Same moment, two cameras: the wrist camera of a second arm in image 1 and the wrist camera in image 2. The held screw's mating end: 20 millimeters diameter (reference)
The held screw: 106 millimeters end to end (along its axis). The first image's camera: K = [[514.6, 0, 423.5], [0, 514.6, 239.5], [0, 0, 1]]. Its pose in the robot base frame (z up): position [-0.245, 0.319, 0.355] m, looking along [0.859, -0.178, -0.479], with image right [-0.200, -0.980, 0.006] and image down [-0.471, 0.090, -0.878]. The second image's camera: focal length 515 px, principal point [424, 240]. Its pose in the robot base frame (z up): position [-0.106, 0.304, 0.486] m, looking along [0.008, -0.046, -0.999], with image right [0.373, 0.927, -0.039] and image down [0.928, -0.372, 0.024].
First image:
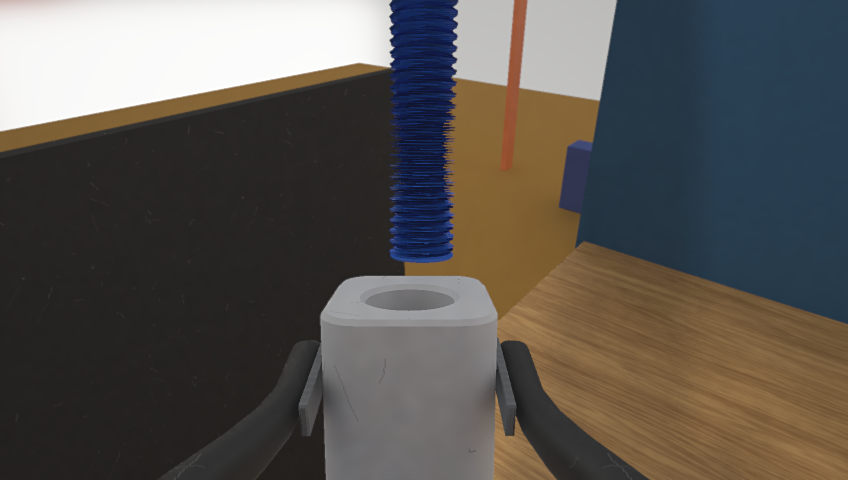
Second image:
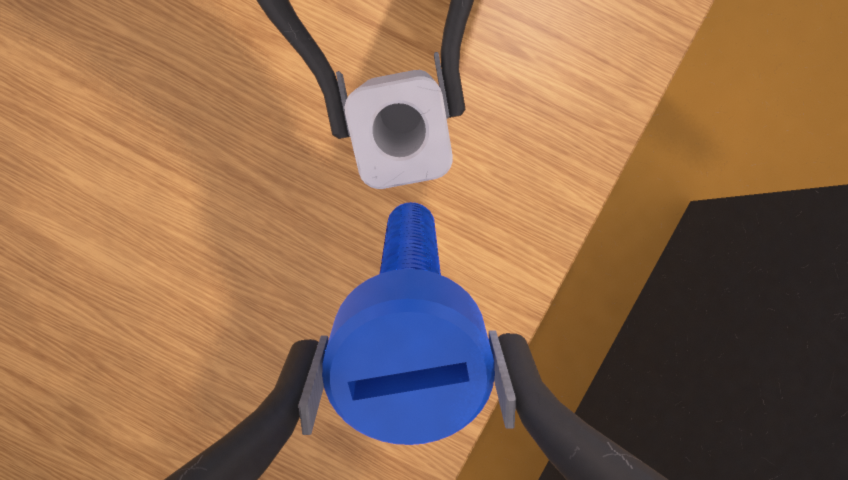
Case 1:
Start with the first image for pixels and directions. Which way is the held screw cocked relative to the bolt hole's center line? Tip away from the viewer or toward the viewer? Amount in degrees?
0°
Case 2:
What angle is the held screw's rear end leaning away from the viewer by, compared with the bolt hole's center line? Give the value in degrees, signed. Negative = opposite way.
0
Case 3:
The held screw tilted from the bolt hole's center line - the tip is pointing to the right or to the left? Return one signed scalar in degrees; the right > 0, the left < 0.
-1
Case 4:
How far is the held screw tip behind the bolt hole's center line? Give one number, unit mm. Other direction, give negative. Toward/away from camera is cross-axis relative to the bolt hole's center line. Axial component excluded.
37.6
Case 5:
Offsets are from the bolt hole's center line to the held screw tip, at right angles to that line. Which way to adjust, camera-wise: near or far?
Near.
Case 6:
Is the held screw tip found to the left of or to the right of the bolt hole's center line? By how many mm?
right, 3.1 mm
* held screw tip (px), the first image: [421, 256]
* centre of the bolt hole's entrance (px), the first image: [409, 295]
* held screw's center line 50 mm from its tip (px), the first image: [423, 87]
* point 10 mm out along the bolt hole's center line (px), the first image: [409, 253]
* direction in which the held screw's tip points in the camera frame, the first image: [-0.01, 0.99, 0.16]
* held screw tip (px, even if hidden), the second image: [411, 224]
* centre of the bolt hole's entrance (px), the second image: [399, 131]
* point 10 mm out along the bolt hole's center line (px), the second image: [398, 135]
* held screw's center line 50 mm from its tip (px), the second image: [410, 274]
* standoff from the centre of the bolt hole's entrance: 1.9 mm
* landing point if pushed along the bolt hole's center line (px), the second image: [411, 222]
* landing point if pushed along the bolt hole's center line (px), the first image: [421, 262]
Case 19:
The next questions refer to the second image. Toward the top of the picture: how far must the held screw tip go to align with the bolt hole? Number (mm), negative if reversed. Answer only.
37.5
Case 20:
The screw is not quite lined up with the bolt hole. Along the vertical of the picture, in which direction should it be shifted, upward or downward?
Upward
